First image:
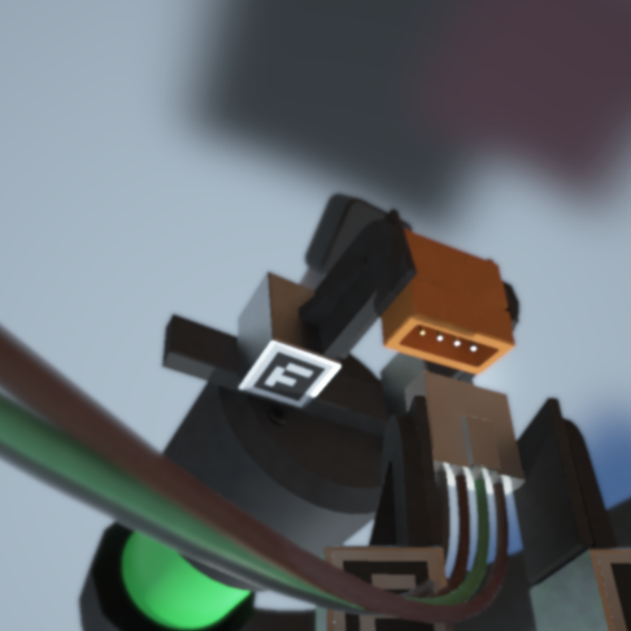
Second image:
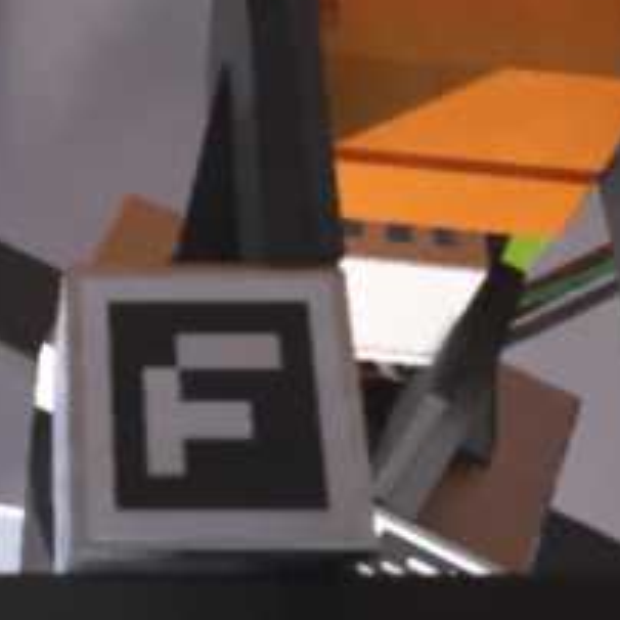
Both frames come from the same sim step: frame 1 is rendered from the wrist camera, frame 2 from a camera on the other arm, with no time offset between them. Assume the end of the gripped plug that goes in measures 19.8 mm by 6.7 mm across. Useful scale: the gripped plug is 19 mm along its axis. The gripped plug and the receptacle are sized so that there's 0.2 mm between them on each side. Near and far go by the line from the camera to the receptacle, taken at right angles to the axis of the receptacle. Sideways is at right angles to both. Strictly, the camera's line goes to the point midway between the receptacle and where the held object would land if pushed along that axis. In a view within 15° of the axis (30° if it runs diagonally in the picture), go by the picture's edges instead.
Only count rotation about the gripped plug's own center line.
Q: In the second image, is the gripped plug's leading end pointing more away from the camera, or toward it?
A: toward

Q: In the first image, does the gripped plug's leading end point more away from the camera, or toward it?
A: away

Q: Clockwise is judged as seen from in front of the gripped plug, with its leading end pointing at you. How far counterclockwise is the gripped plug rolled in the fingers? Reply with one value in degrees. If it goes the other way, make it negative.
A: 22
